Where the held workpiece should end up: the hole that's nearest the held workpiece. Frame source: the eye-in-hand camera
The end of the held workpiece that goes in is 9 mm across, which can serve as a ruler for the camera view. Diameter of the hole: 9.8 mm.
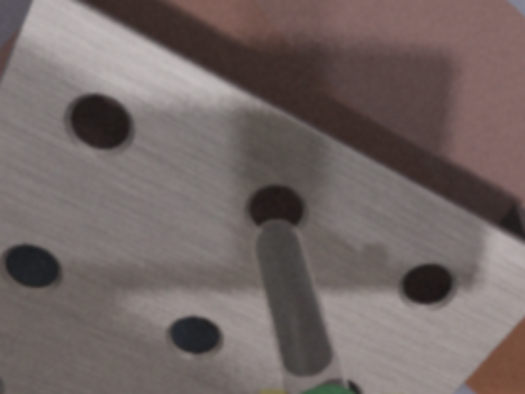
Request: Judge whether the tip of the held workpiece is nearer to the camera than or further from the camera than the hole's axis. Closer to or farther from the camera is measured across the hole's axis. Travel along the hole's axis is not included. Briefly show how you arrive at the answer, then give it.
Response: Tip at [275, 239], hole at [276, 213]
Gap along the axis ≈ 10.2 mm
Pushed straight in, it lands at [275, 208]
Its miss has a component of 5.1 px nearer to the camera
Scale that way ≈ 4.78 px/mm
Offset = 5.1 / 4.78 = 1.1 mm
Answer: nearer
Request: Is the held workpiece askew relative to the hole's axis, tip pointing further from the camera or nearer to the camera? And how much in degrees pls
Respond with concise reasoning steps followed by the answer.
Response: Tip at [275, 239]
30 mm back along its center line: [306, 353]
If it were straight, that would be at [273, 351]
The difference has a component of 2.9 px further from the camera
At about 5.13 px/mm, that's 2.9 / 5.13 = 0.6 mm
Its back end leans asin(0.6 / 30) = 1° that way, so its tip points nearer to the camera
Answer: 1° nearer
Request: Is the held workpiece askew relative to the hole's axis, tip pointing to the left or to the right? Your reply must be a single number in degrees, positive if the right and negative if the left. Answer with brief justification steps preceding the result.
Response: Tip at [275, 239]
30 mm back along its center line: [306, 353]
If it were straight, that would be at [273, 351]
The difference has a component of 33.0 px to the right
At about 6.74 px/mm, that's 33.0 / 6.74 = 4.9 mm
Its back end leans asin(4.9 / 30) = 9° that way, so its tip points to the left
Answer: -9
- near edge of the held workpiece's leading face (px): [275, 219]
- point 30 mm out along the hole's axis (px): [274, 315]
